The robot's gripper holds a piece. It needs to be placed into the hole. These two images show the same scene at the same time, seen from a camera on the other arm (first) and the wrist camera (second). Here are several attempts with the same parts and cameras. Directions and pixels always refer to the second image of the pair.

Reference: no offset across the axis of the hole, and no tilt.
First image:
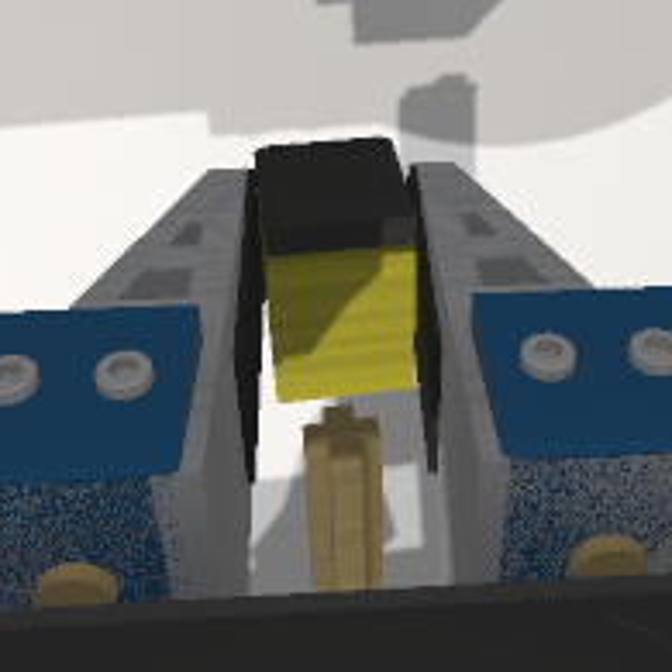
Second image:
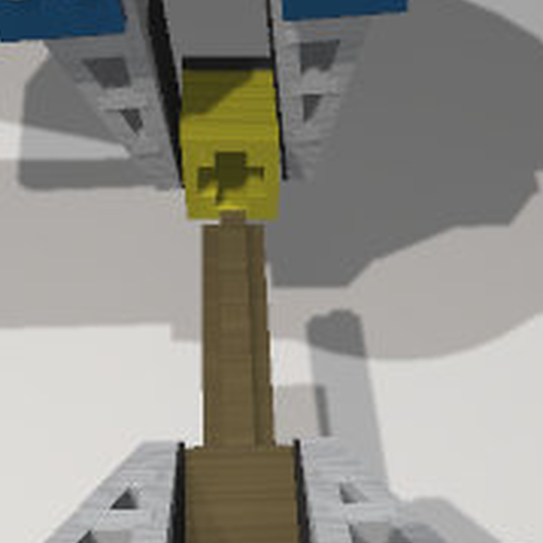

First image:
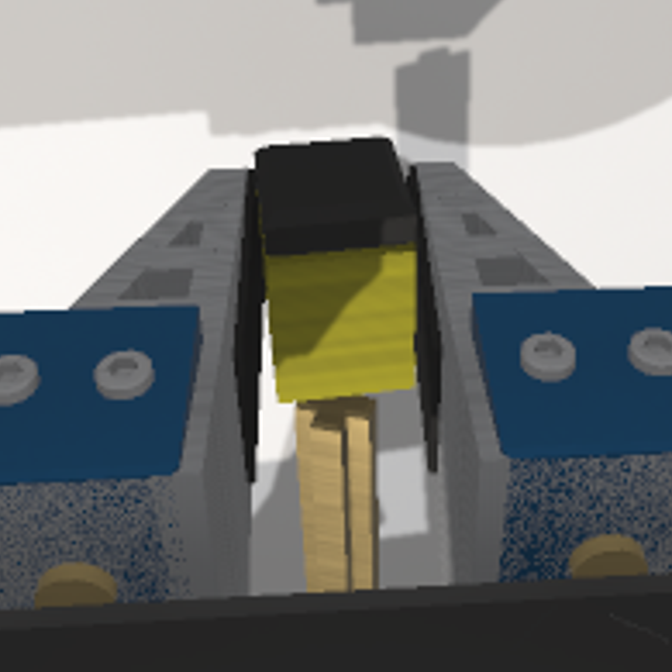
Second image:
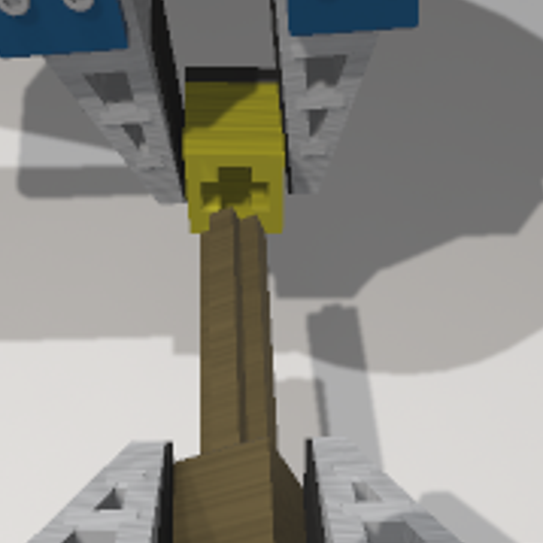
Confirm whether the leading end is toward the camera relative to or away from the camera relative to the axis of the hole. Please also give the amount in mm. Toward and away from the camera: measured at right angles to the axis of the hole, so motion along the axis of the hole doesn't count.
0 mm
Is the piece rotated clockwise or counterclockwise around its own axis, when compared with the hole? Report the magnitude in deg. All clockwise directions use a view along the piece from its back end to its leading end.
counterclockwise, 23°
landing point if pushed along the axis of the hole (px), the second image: (232, 197)
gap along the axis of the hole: 8 mm

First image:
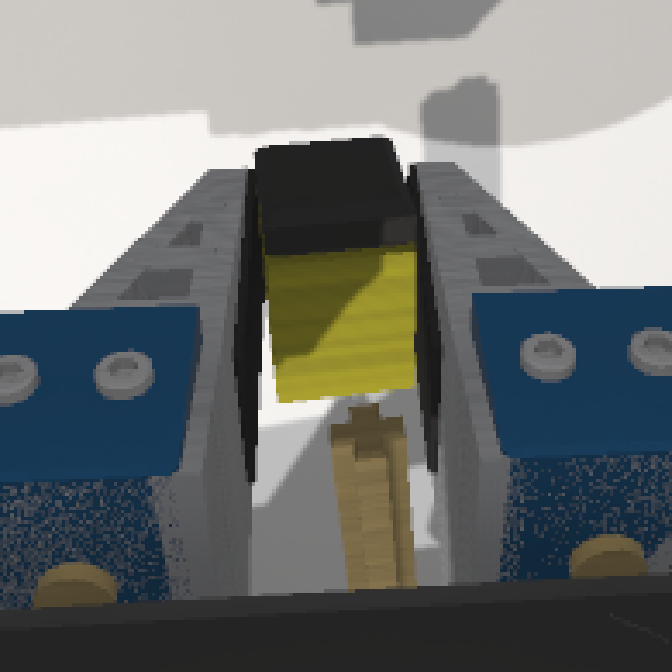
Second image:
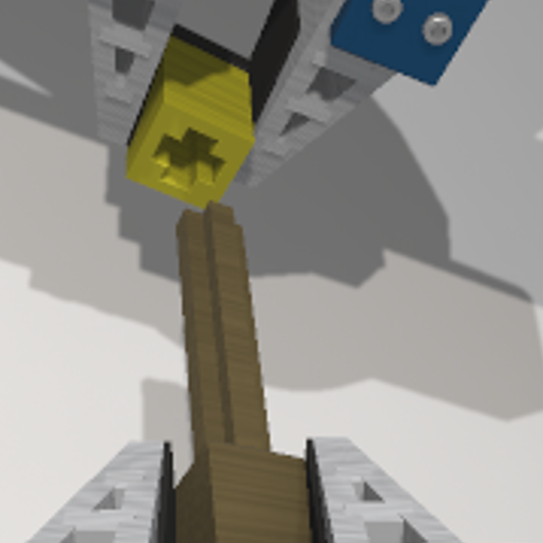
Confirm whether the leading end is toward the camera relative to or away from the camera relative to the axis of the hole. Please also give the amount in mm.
away, 2 mm
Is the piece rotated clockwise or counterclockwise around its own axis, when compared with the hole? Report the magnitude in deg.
counterclockwise, 3°
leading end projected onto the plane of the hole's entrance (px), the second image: (207, 169)
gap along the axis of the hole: 13 mm

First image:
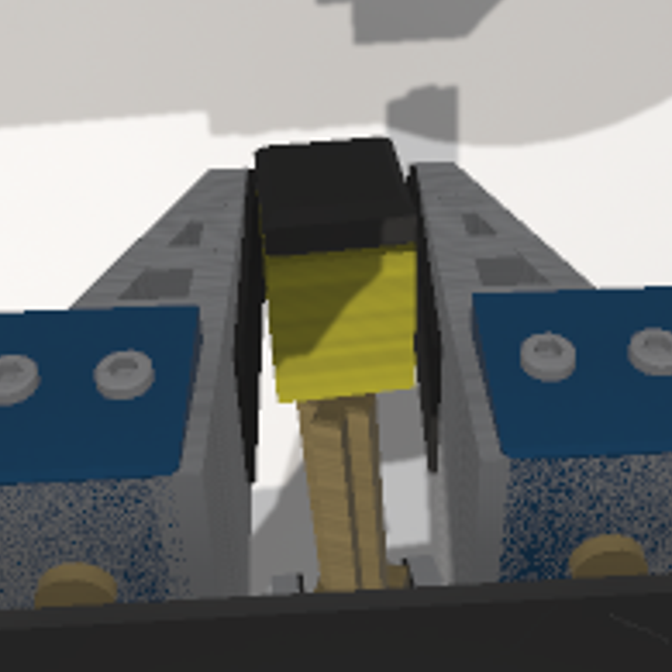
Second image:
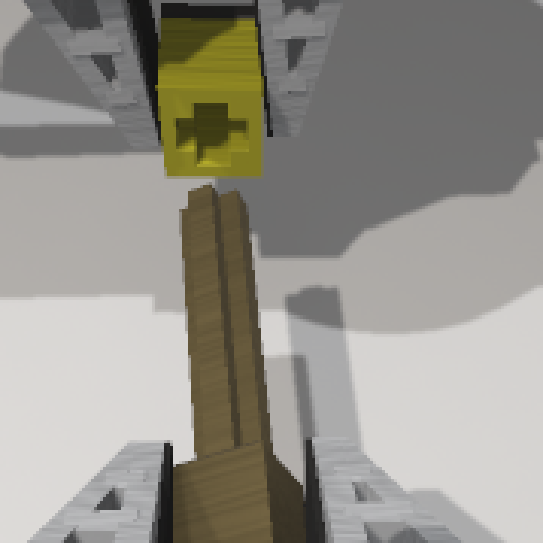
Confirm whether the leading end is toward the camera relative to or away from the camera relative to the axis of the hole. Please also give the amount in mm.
away, 4 mm
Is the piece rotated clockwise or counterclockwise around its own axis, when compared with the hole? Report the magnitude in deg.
counterclockwise, 24°
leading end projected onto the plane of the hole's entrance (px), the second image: (212, 159)
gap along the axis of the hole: 11 mm

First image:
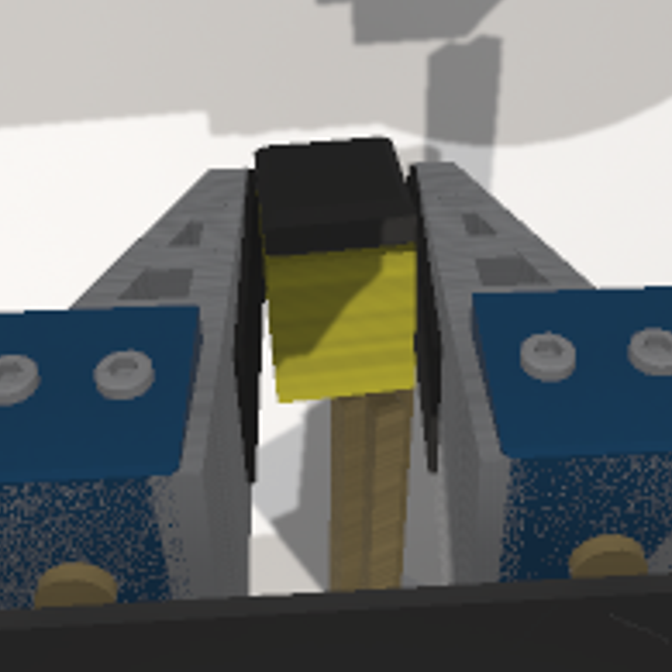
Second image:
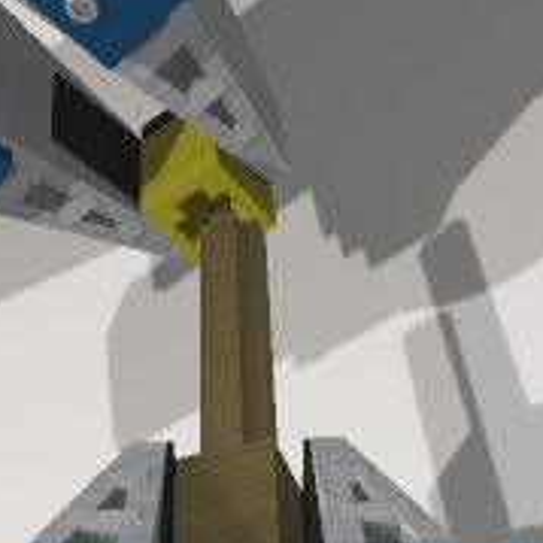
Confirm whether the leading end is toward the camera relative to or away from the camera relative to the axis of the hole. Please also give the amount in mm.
toward, 2 mm
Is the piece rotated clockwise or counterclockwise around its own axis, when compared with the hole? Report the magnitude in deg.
clockwise, 19°
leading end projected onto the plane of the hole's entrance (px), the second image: (231, 207)
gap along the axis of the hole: 6 mm
